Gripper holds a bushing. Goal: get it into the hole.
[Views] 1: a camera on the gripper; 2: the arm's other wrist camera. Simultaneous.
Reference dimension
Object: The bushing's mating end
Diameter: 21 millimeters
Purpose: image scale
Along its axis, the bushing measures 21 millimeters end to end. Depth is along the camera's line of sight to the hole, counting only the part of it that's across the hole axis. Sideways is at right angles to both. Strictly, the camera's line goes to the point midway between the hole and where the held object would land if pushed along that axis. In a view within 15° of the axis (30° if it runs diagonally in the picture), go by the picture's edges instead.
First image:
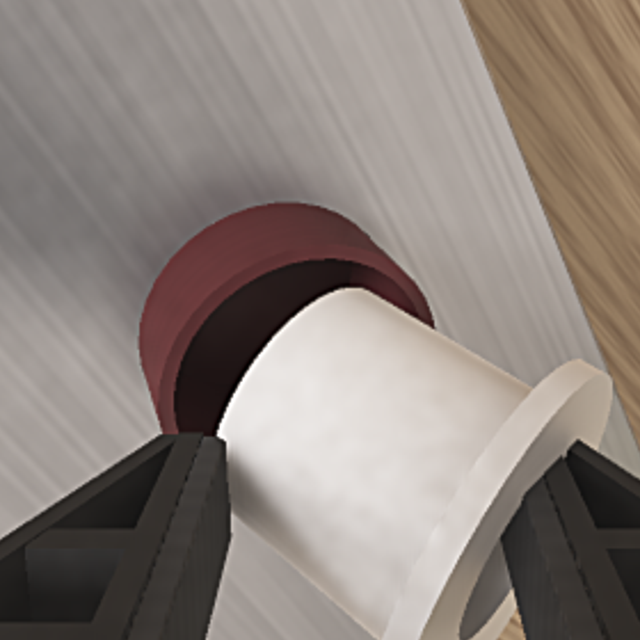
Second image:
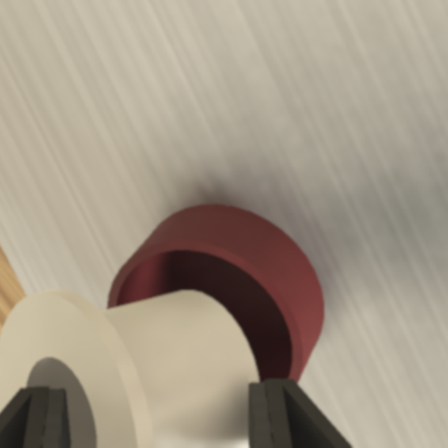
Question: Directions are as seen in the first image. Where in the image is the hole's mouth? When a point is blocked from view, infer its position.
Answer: (306, 379)
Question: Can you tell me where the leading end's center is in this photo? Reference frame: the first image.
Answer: (305, 399)
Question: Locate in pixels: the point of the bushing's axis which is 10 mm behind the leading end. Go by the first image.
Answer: (399, 466)
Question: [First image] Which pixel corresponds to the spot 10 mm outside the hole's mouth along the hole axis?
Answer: (347, 445)
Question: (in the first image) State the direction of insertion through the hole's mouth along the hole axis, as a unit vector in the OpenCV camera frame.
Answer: [-0.39, -0.33, 0.86]
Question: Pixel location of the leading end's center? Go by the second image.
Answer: (200, 376)
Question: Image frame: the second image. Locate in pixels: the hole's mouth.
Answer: (201, 335)
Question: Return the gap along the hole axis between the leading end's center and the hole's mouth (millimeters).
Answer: 5.4
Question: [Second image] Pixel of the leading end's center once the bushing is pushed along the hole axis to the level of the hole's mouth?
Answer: (215, 351)
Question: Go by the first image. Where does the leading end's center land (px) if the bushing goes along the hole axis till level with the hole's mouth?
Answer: (286, 366)
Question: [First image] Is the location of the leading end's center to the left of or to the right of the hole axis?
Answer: Left
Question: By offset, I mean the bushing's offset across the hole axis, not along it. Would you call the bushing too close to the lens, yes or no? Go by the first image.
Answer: Yes
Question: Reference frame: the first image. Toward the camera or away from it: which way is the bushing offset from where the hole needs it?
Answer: Toward
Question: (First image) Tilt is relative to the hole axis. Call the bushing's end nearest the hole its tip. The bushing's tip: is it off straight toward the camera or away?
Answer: Toward, by 22.4°.
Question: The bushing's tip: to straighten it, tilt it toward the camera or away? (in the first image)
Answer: Away, by 22.4°.
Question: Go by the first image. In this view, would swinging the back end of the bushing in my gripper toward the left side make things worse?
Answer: No
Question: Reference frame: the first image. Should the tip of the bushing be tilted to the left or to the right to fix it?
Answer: The tip should be tilted to the right.
